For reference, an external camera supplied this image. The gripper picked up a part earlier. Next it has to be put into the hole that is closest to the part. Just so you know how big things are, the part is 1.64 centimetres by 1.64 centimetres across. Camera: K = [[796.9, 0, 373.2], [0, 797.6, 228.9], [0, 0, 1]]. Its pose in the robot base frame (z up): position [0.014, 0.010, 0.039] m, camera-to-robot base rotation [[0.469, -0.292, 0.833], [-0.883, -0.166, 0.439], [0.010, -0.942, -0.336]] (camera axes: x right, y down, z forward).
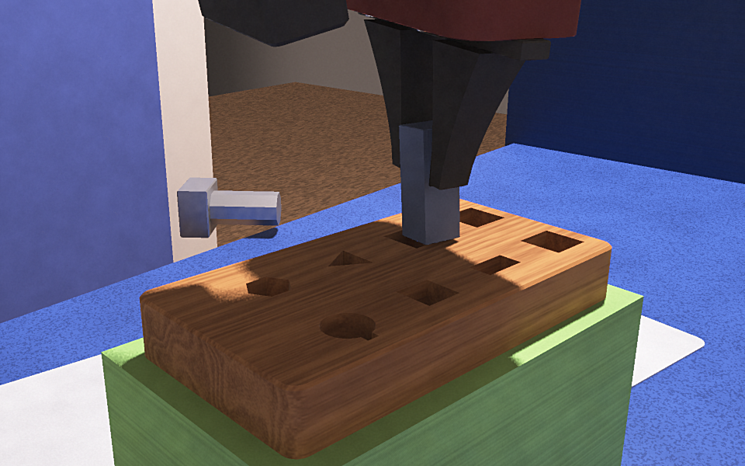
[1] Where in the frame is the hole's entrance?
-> x=415, y=236

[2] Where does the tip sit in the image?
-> x=430, y=236

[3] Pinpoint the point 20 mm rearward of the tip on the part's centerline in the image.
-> x=429, y=187

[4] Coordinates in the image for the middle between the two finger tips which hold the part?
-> x=428, y=176

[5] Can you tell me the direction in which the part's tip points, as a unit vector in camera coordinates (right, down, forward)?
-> [0.04, 0.96, 0.28]

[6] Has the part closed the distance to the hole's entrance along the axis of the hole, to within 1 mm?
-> Yes

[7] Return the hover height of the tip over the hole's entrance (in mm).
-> 0.8

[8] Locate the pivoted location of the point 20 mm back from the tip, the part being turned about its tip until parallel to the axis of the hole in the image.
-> x=432, y=188

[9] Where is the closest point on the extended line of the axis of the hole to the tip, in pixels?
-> x=415, y=234

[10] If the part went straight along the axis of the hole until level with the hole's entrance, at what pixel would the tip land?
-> x=430, y=238

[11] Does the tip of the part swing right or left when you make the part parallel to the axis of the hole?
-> Left

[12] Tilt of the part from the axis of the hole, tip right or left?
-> Right

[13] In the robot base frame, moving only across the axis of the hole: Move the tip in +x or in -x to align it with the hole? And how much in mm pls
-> 1.1 mm -x

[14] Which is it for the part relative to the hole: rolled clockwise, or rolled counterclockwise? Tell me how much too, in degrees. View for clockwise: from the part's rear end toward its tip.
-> 13° clockwise

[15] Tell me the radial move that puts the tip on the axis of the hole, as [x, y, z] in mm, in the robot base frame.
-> [-1.1, 6.2, 0.0]

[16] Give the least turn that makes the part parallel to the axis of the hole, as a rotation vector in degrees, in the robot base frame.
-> [4, -2, 0]

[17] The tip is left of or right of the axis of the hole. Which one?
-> Right

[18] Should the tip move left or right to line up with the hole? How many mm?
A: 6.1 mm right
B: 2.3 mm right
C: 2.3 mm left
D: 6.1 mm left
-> D
